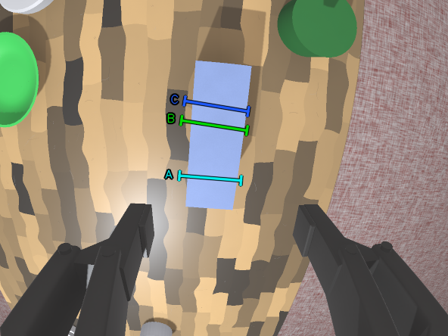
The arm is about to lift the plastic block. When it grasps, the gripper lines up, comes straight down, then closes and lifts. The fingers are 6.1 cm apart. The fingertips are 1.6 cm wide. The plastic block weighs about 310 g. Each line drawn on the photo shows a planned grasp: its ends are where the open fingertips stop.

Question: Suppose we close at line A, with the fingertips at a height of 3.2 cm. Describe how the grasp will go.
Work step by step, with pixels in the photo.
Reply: Open fingertips: (179, 175) and (240, 180)
Way in: clear.
The fingers overlap it by 2.9 cm from their tips.
Width at the pads: 4.3 cm
Once gripped, the pads press on it head-on.
Weight: about 310 g
Center of mass: (214, 131), 4.7 cm horizontally from the middle of where it's gripped
The pads can hold that.
Answer: It's held firmly, and lifts cleanly.
